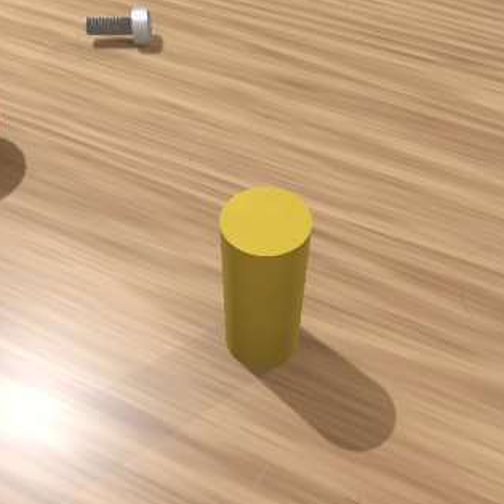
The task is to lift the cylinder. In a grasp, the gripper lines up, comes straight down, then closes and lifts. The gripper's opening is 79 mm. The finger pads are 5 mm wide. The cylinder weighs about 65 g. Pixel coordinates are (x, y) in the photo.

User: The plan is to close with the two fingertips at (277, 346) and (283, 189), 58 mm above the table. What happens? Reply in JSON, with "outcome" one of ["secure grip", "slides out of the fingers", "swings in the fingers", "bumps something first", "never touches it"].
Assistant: {"outcome": "secure grip"}
